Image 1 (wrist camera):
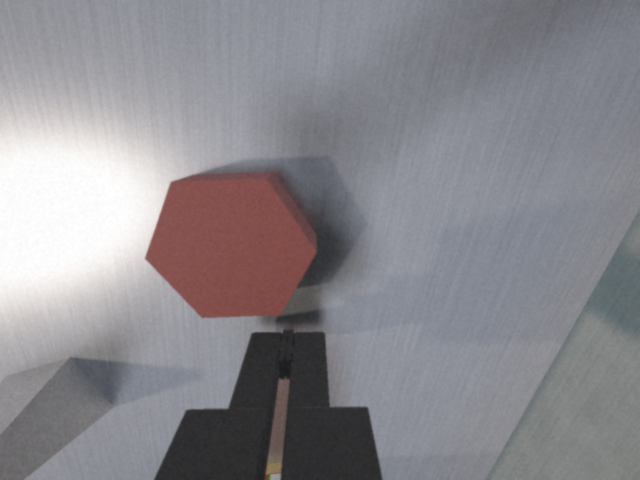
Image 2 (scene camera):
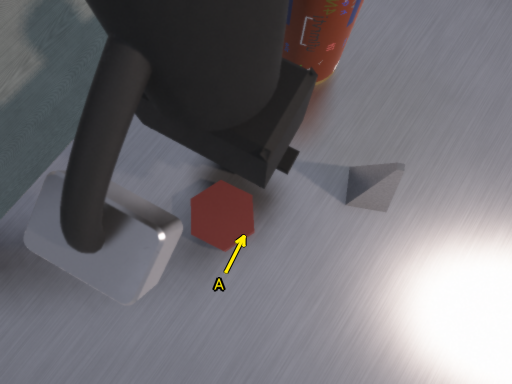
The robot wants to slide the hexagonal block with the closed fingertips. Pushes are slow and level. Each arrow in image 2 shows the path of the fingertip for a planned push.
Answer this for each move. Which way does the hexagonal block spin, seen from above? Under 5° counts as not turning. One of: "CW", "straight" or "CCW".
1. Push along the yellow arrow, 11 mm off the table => CCW
